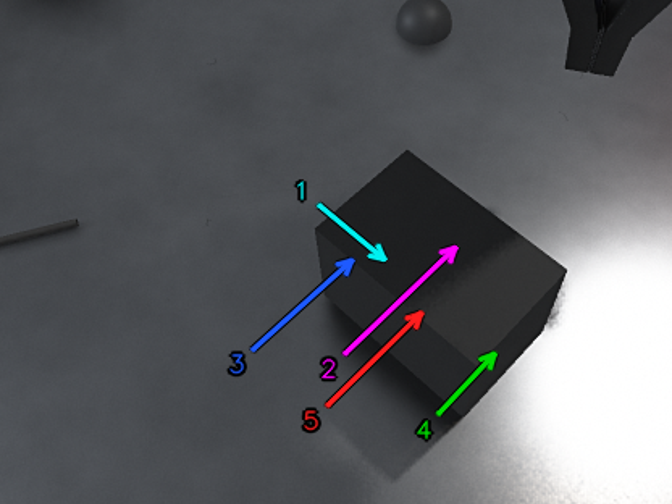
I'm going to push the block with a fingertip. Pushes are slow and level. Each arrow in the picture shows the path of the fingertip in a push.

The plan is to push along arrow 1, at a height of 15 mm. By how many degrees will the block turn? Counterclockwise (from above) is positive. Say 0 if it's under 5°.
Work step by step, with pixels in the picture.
The push goes from [319, 205] to [384, 259].
In the picture, it goes mostly right.
The center of mass is at [435, 283]. Projected to the push's height, it's at [433, 299].
The push's line passes through the center of mass.
Pushing right, through the center of mass, slides it with almost no turn.
Answer: 0
